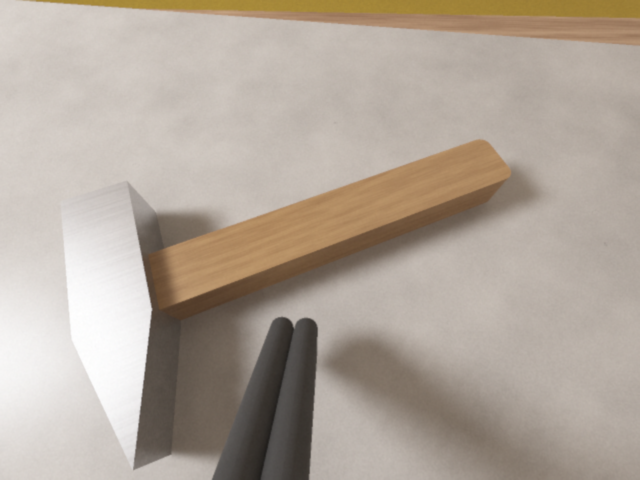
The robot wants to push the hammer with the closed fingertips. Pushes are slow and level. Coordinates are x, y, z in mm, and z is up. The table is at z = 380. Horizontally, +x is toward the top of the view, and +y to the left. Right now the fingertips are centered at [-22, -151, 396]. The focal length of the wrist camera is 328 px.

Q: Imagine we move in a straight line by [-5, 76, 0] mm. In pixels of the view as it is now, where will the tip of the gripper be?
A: [66, 356]

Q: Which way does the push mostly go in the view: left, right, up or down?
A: left

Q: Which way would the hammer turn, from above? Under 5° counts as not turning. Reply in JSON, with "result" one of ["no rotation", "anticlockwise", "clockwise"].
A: {"result": "clockwise"}
